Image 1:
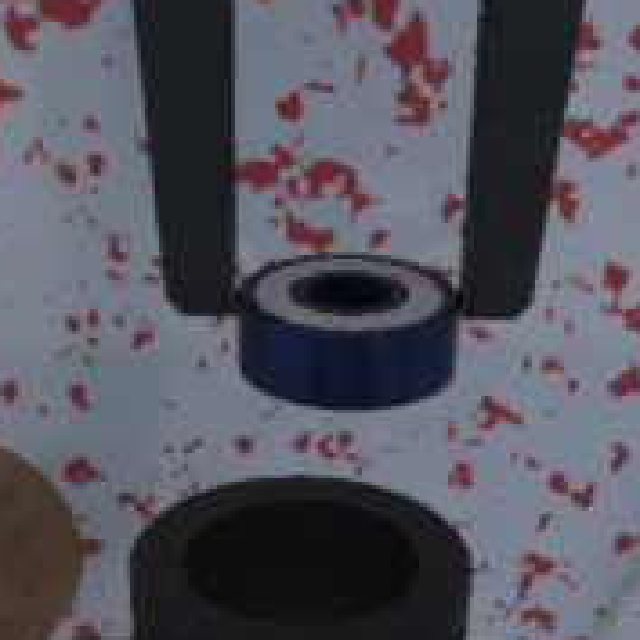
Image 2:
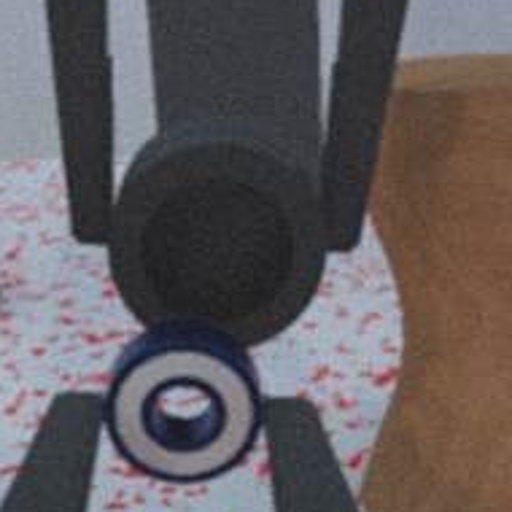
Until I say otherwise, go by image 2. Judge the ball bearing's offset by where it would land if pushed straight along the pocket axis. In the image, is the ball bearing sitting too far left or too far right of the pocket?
Left
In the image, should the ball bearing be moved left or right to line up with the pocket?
Right
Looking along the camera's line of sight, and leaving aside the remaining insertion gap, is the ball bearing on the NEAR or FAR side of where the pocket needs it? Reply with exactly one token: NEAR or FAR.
FAR
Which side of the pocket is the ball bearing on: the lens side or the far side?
the far side
